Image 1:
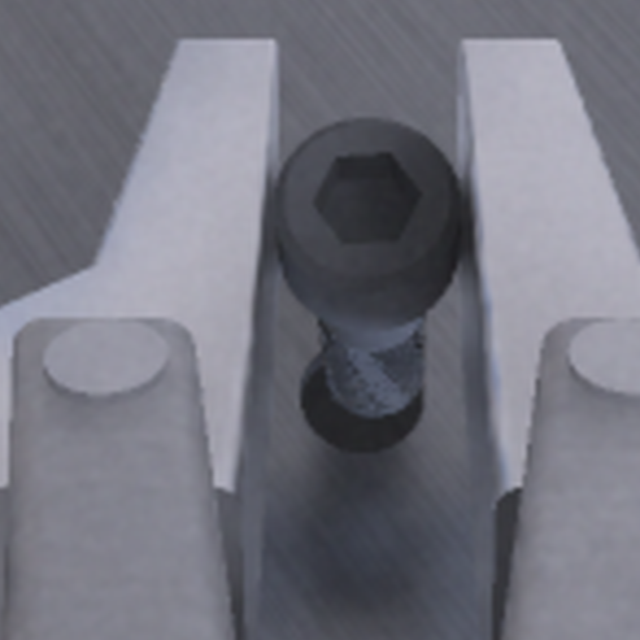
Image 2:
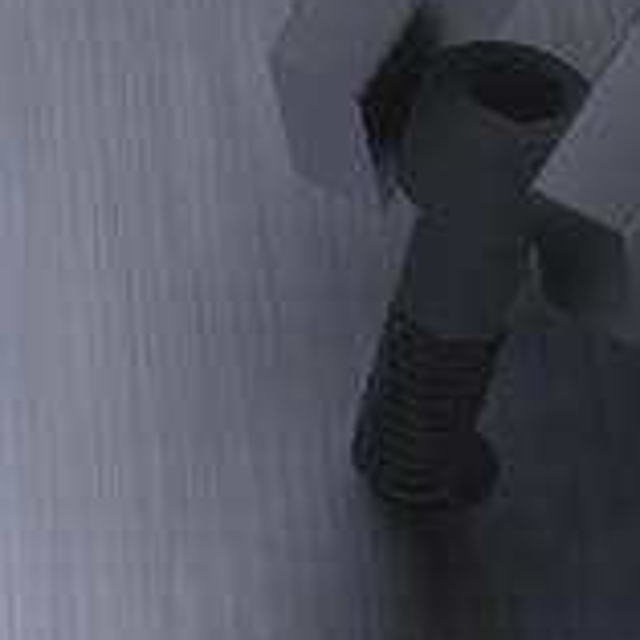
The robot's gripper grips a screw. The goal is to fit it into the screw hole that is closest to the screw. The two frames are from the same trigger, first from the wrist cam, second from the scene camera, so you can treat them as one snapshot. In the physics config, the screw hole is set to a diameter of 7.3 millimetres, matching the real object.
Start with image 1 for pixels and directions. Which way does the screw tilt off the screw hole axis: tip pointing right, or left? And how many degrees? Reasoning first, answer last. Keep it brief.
Tip at (374, 368)
20 mm back along its center line: (368, 229)
If it were straight, that would be at (386, 187)
The difference has a component of 15.3 px left
At about 19.8 px/mm, that's 15.3 / 19.8 = 0.8 mm
Its back end leans asin(0.8 / 20) = 2° that way, so its tip points right
Final answer: 2° right
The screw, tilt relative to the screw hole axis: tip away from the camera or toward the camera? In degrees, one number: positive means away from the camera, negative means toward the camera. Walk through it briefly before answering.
If it were straight, the screw would be seen about 27° from end-on
It's seen about 20° from end-on
Its back end leans 27 - 20 = 7° toward the camera, so its tip points away from the camera
Final answer: 7
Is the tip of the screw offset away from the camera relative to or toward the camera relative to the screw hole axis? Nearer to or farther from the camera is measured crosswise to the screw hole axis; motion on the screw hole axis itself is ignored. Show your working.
Image 1: tip at (374, 368), screw hole at (362, 393)
Image 2: tip at (404, 463), screw hole at (427, 461)
Let g be the gap along the axis, d the offset away from image 1's camera, and s the offset to the right in image 1
s ≈ 0.6 mm
In image 1 it looks 1.4 mm out along the axis: 0.44 g + 0.9 d = 1.4
In image 2 it looks -0.3 mm out along the axis: 0.71 g - 0.63 d + 0.3 s = -0.3
Solving: g = 0.5 mm, d = 1.3 mm
Final answer: away
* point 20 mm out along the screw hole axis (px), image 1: (372, 214)
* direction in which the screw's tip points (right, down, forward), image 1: [0.02, 0.55, 0.84]
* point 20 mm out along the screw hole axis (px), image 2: (482, 168)
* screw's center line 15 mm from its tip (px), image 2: (473, 233)
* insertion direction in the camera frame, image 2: [-0.10, 0.79, 0.60]
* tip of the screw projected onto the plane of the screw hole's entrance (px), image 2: (403, 470)
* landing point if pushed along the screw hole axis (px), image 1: (374, 372)
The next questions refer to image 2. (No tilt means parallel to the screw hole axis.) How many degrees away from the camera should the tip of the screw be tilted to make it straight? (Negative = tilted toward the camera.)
5°
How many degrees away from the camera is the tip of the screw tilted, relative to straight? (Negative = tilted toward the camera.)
-5°
